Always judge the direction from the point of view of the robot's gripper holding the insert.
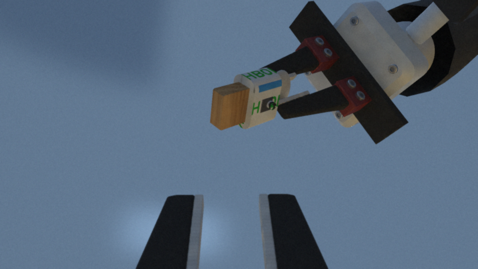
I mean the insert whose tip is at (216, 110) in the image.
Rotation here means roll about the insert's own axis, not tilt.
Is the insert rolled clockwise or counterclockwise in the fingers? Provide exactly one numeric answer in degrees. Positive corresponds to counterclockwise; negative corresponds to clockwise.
-29
